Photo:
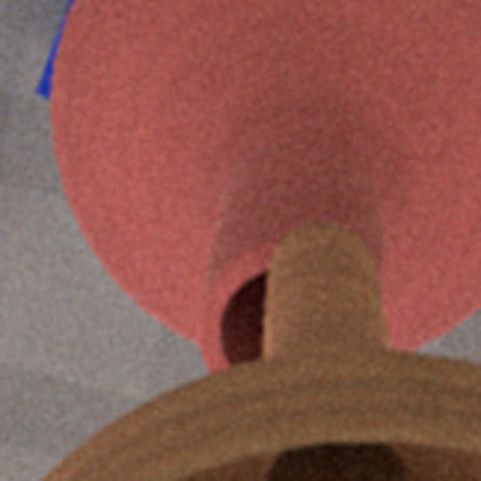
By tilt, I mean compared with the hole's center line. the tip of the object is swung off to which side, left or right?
left

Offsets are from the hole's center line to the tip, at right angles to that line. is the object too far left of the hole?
no

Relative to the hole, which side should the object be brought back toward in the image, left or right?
Left

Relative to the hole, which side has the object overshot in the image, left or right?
Right

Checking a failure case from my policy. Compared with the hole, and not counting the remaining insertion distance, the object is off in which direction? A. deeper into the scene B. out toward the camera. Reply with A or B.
B

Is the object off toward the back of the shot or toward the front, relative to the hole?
Toward the front

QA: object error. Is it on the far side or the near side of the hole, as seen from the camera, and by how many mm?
Near side, 7.8 mm
